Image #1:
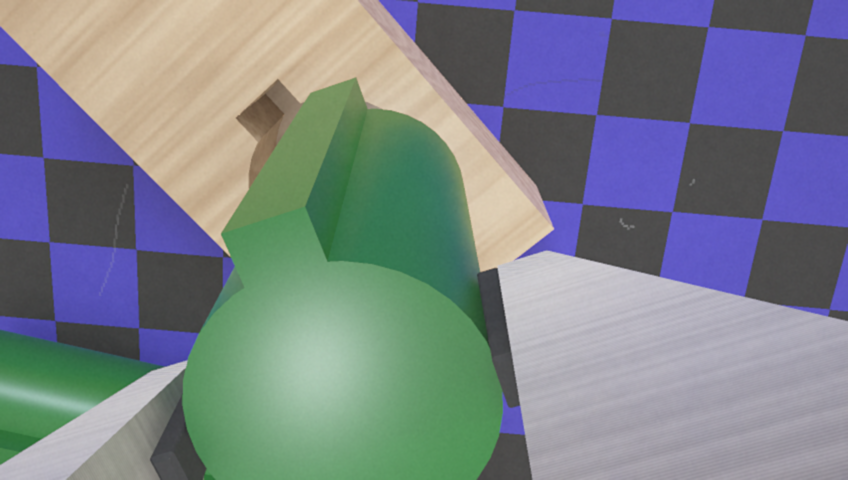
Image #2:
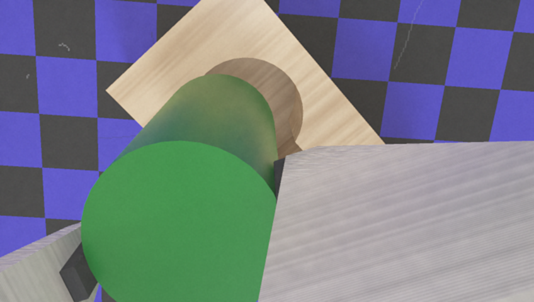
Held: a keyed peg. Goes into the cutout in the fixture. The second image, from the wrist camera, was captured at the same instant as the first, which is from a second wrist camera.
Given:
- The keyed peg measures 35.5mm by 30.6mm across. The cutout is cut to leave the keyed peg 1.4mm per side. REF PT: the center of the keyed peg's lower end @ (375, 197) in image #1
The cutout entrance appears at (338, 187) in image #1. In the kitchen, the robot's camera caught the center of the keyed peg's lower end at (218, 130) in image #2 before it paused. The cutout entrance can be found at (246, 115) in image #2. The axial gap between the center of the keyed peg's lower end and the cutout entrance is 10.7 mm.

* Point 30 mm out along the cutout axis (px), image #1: (315, 242)
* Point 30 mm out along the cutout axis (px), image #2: (246, 146)
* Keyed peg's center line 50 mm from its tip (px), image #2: (195, 200)
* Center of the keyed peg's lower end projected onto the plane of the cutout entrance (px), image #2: (220, 119)
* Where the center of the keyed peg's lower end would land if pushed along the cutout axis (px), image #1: (379, 180)

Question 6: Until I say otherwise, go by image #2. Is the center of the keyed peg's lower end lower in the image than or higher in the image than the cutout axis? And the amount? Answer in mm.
Lower, 1 mm

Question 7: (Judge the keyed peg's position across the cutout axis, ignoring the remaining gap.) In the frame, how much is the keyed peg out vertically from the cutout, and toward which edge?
1 mm, toward the bottom edge

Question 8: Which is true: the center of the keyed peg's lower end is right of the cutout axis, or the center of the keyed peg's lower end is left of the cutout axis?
Left

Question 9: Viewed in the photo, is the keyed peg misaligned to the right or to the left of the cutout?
Left

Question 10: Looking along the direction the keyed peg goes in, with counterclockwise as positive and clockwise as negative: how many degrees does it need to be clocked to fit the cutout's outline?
22.6°

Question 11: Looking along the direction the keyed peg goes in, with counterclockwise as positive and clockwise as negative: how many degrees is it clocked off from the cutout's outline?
-22.6°

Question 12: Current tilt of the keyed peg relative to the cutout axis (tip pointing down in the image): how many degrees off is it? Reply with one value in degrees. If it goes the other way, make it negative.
1.5

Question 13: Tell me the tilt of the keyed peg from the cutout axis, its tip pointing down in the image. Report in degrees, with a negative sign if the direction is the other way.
1.5

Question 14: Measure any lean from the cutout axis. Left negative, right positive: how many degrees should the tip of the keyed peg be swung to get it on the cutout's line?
-1.6°

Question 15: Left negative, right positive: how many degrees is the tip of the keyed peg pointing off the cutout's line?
1.6°
